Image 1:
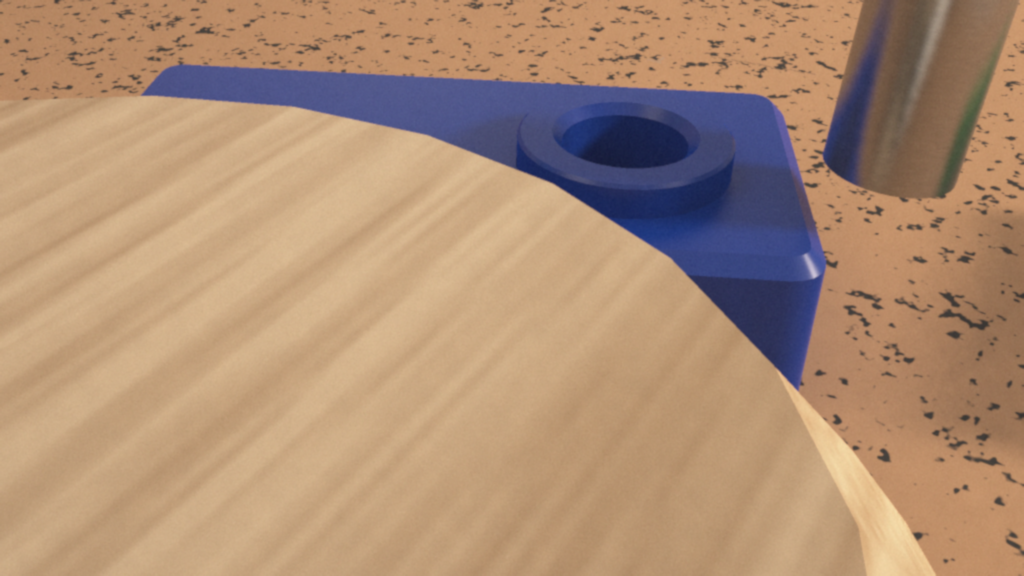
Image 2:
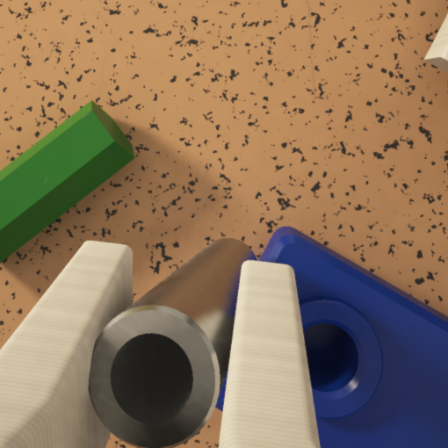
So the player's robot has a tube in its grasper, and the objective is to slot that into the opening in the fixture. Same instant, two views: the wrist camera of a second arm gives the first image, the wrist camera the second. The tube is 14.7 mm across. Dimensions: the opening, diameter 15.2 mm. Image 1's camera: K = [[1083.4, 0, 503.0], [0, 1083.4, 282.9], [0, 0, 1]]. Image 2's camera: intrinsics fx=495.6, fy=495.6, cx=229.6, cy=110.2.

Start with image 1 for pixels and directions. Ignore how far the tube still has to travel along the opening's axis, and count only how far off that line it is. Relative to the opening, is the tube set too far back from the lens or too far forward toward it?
Too far forward toward the lens, 0.9 mm.

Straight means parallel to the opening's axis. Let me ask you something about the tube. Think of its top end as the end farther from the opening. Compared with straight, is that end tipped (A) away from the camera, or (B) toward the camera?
A

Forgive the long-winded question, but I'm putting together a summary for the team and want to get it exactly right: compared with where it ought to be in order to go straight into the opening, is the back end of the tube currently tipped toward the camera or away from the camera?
Away

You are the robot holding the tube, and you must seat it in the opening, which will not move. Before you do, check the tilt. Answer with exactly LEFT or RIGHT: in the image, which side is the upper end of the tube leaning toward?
RIGHT

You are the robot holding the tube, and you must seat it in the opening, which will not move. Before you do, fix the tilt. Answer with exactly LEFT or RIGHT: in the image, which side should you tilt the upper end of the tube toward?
LEFT

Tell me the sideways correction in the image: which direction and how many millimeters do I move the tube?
Left, 30.0 mm
